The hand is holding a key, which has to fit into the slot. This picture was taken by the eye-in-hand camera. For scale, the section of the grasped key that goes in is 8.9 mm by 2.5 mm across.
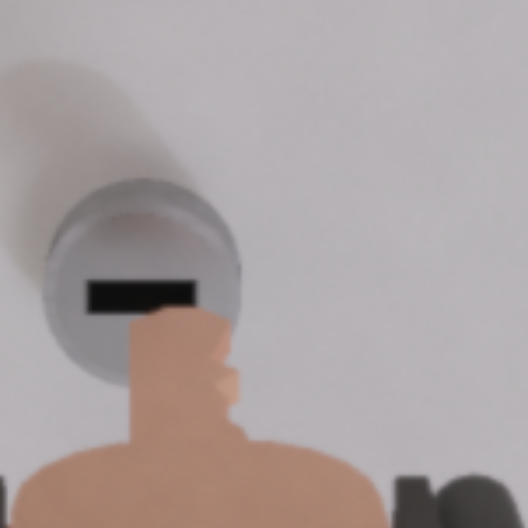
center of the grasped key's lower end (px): (184, 322)
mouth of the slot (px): (141, 297)
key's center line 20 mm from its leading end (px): (191, 425)
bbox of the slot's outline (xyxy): [85, 279, 198, 314]
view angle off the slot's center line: 20.4°
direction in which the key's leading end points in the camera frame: [-0.03, -0.46, 0.89]
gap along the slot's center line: 9.3 mm
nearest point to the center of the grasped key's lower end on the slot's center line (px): (138, 337)
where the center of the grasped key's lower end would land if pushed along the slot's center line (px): (185, 283)
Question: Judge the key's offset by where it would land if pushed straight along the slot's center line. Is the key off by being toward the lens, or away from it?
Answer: Toward the lens, 1.5 mm.
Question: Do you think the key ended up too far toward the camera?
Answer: Yes
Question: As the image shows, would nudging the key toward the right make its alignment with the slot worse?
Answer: Yes
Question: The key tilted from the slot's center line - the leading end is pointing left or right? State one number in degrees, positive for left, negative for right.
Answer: 2.0
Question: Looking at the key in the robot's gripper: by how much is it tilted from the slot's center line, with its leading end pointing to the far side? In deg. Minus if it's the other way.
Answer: -0.4
